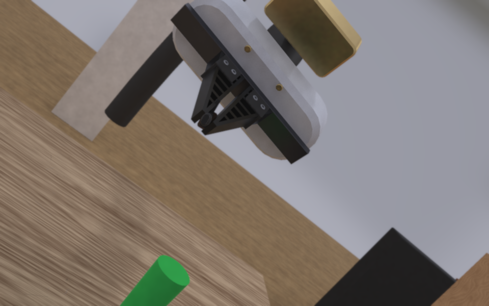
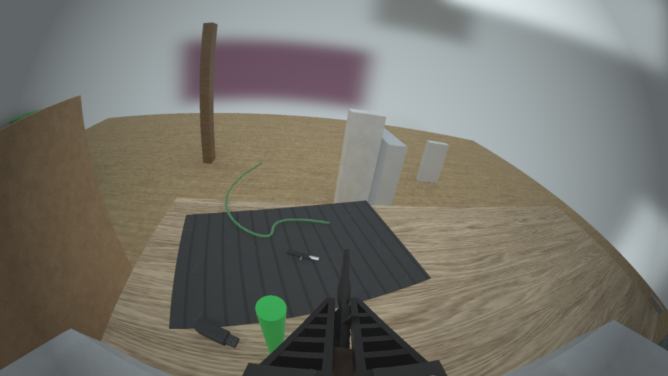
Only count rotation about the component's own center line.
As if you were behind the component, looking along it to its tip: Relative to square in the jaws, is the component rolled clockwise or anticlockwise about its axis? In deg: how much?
18 degrees clockwise
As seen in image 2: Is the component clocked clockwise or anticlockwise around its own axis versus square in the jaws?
Clockwise
